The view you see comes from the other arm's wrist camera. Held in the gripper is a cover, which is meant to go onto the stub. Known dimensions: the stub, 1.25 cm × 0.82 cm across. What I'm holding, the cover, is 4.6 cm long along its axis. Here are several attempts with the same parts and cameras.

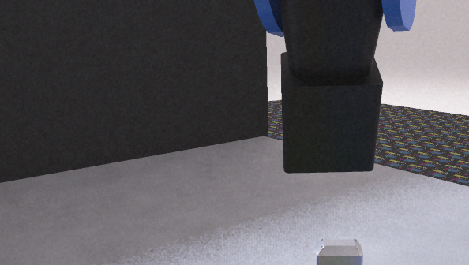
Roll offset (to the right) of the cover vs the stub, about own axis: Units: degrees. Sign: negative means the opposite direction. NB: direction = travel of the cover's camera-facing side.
+2

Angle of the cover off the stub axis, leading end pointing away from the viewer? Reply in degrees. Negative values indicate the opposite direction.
+21

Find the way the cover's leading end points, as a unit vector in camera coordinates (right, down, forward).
[-0.01, 0.78, 0.63]

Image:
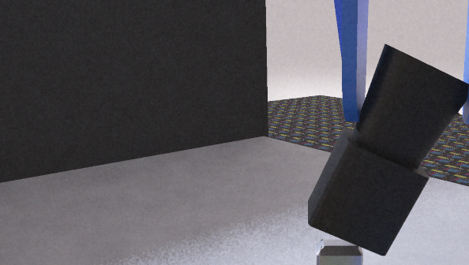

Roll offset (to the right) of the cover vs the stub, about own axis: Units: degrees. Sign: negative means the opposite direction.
-1

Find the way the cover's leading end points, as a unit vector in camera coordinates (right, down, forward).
[-0.42, 0.86, 0.31]

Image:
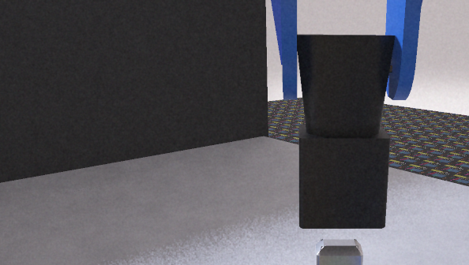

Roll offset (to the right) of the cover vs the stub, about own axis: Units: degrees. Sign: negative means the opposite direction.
0

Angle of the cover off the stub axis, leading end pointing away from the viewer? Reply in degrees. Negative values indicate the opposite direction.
0

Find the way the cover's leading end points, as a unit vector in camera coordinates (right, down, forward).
[-0.01, 0.95, 0.31]

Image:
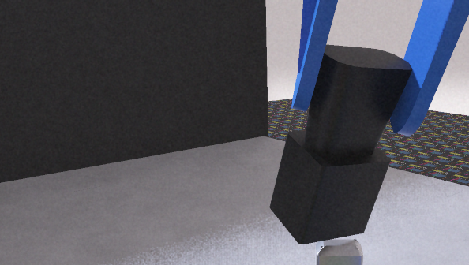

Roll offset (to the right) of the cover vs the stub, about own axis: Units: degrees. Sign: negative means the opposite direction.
+32

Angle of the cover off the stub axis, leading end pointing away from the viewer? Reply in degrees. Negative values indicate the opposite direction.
+12

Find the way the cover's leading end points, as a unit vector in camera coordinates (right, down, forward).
[-0.24, 0.83, 0.50]
